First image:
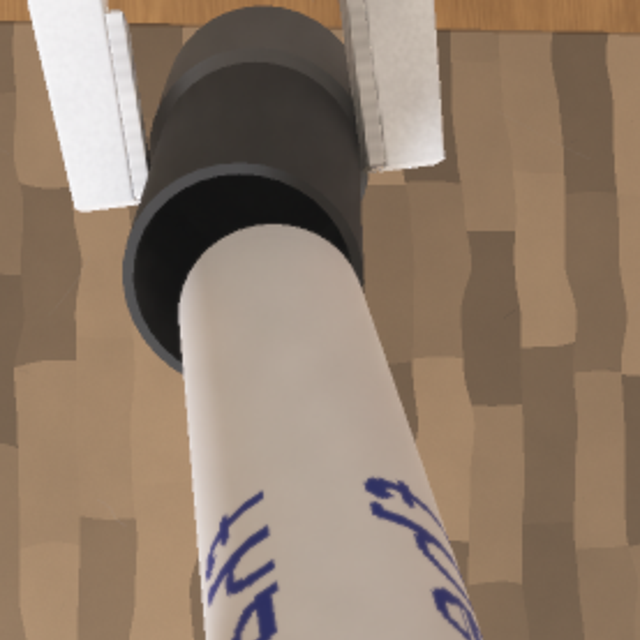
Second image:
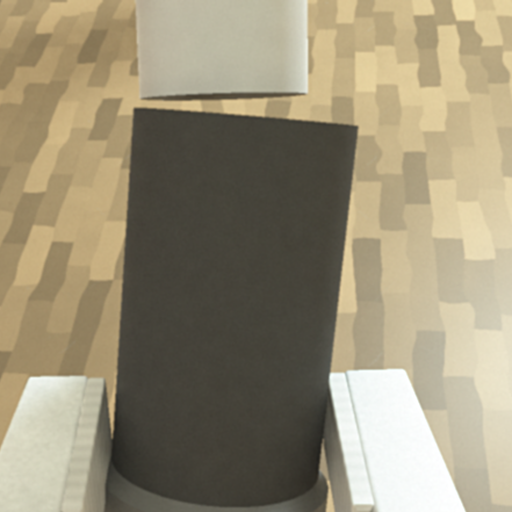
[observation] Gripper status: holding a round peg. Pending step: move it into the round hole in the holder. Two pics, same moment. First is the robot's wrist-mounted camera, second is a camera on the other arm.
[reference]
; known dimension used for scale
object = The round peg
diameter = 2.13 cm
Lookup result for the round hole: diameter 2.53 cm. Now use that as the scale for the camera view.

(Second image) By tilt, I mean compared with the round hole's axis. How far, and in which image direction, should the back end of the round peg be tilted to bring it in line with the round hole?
6° to the right
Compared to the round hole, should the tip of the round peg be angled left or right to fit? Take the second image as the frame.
Left.
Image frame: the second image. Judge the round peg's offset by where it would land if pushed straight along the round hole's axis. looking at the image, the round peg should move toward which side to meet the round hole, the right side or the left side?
the right side
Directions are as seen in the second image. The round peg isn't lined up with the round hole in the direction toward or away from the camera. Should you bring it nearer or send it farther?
Nearer
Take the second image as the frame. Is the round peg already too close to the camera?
No
